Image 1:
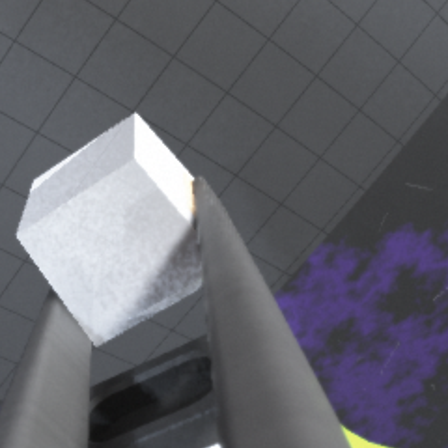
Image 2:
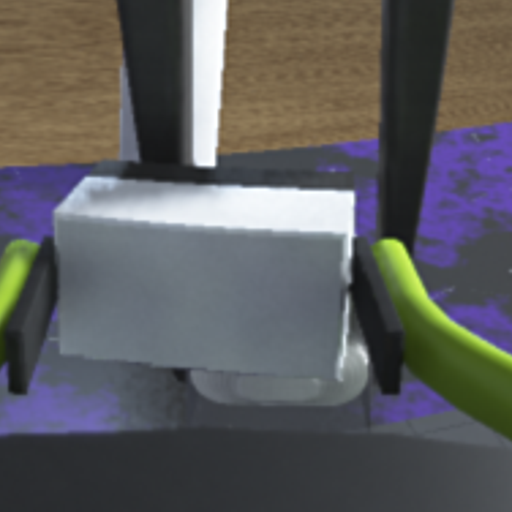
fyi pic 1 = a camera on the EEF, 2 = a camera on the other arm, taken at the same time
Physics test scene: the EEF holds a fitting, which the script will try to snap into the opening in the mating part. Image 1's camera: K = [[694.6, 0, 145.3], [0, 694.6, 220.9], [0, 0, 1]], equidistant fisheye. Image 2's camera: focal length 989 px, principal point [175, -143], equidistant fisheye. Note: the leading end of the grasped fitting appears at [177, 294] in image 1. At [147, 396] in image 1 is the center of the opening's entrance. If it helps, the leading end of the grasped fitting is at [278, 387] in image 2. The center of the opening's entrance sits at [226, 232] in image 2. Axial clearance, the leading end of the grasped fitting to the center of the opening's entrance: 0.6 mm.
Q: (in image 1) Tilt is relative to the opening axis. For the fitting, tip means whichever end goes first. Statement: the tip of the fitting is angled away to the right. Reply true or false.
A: true
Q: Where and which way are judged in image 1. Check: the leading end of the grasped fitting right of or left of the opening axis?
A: right
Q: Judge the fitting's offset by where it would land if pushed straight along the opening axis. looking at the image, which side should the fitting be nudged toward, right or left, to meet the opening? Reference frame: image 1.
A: left
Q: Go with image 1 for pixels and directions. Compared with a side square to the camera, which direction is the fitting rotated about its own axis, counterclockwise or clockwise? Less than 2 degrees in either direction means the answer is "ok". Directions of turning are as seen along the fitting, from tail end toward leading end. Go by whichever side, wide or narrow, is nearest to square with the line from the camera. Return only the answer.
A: clockwise
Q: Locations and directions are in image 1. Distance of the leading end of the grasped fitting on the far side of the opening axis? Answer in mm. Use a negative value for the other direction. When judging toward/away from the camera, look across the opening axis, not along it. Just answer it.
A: +23
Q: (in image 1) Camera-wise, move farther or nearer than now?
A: Nearer
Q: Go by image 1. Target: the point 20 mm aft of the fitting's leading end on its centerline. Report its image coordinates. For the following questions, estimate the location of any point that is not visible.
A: [122, 225]
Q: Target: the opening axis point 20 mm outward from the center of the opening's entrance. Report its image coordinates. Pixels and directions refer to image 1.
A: [88, 319]
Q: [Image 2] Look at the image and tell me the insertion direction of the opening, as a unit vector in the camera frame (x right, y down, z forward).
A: [-0.21, 0.02, -0.98]
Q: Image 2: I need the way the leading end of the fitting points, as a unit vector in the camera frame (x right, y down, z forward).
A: [-0.13, 0.02, -0.99]
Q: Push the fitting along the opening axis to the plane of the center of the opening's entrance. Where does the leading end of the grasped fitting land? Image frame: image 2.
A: [277, 389]
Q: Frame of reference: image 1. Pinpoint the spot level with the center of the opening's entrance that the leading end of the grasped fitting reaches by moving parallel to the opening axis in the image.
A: [179, 296]
